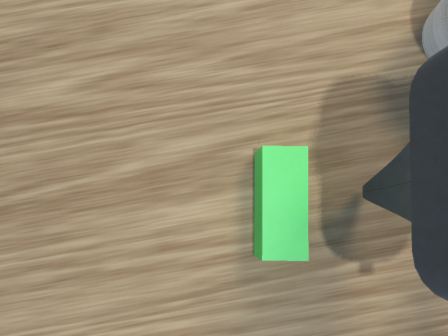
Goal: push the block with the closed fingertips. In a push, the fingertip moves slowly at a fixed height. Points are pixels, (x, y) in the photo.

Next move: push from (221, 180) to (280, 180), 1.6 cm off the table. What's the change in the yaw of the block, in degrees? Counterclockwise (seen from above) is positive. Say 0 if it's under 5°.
-21
